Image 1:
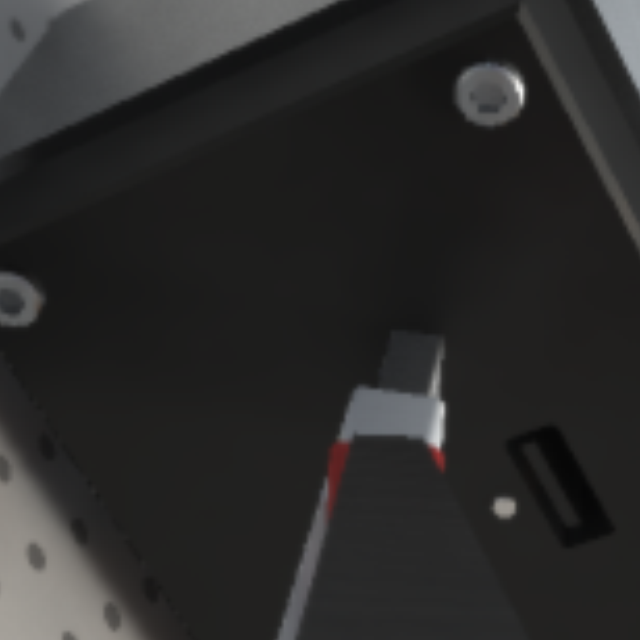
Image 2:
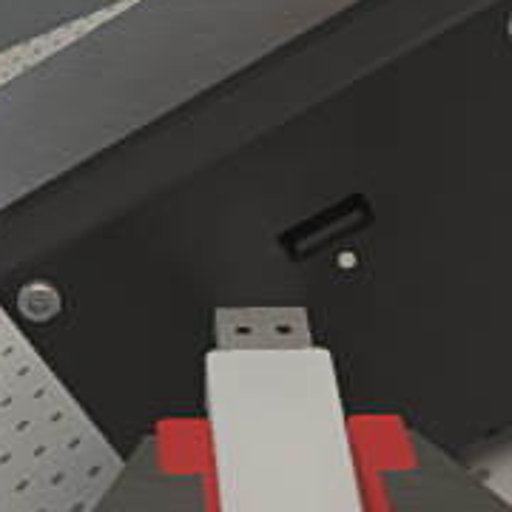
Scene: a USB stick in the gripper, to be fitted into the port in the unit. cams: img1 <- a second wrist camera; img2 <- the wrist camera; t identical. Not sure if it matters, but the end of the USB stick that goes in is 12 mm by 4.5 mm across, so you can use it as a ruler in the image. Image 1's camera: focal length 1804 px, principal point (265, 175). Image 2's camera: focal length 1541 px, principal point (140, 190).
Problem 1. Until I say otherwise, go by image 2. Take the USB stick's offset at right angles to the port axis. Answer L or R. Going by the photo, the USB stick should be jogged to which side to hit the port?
R
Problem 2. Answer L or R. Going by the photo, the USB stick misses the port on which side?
L
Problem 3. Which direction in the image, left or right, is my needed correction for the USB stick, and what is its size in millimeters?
Right, 11.1 mm
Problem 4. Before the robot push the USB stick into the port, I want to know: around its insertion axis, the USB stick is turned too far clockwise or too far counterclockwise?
Too far clockwise
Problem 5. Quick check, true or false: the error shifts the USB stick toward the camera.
False
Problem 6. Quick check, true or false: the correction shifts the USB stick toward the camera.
True
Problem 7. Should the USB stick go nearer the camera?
Yes
